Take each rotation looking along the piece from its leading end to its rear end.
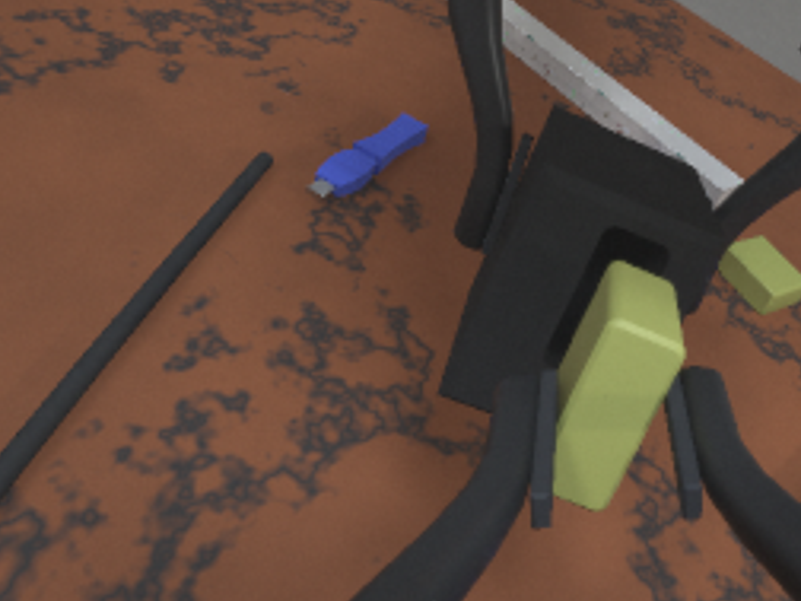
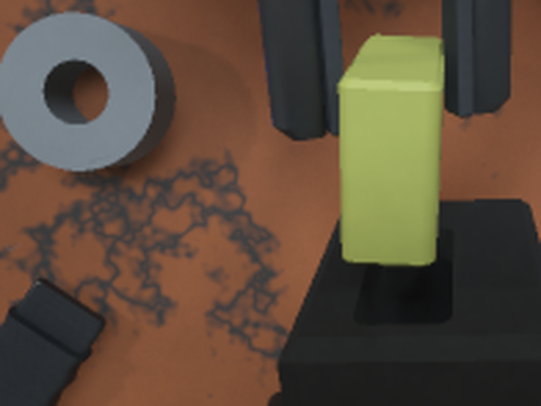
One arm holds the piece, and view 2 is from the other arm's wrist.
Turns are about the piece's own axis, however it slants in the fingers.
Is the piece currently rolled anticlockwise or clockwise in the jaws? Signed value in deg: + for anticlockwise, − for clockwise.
26.1

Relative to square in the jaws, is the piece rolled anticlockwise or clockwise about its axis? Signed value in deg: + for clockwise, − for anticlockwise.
-26.1
